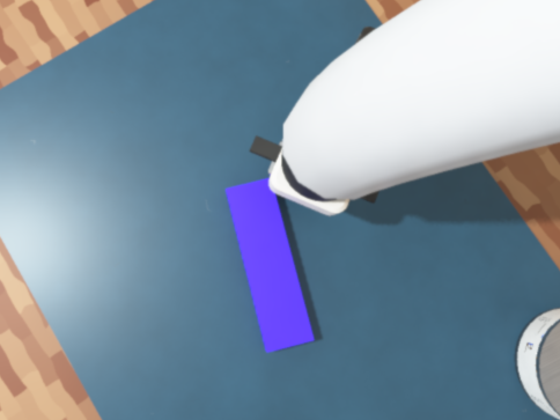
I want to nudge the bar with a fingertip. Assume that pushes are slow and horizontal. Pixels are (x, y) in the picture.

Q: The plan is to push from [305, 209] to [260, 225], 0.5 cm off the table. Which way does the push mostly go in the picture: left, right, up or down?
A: left

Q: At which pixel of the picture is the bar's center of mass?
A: [268, 262]

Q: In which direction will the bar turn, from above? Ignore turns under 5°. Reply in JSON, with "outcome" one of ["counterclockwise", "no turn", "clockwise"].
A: {"outcome": "counterclockwise"}
